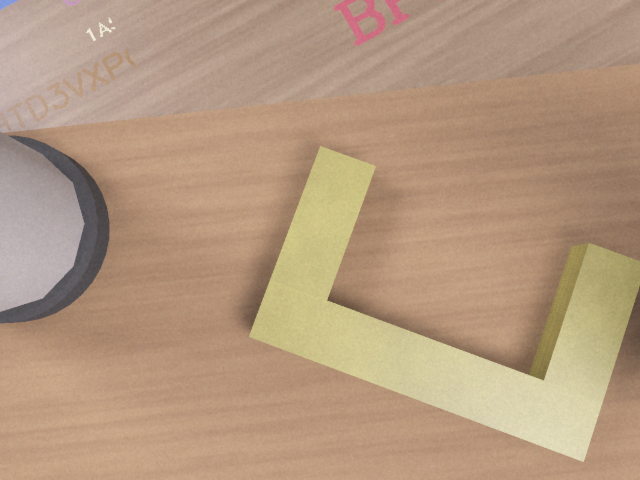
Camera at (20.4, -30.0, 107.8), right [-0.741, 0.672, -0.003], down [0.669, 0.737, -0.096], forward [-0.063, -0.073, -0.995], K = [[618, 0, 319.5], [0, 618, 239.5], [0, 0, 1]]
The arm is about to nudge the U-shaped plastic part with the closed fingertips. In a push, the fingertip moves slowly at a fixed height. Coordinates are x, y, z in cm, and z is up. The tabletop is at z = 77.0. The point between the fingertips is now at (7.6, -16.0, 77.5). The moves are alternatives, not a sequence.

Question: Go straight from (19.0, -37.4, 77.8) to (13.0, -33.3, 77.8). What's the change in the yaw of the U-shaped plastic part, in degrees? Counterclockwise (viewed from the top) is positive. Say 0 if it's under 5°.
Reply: -18

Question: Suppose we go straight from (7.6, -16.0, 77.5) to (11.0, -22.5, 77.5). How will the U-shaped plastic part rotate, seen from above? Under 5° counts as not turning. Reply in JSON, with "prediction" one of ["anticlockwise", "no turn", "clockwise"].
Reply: {"prediction": "anticlockwise"}

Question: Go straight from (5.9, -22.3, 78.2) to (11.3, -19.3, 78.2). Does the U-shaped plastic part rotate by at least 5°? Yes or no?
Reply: Yes

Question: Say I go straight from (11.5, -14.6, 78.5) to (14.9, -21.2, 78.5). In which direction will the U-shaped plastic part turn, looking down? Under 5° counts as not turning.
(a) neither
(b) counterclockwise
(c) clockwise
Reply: a

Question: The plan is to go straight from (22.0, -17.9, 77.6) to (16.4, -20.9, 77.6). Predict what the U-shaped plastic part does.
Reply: It slides, and turns counterclockwise by about 15° (seen from above).
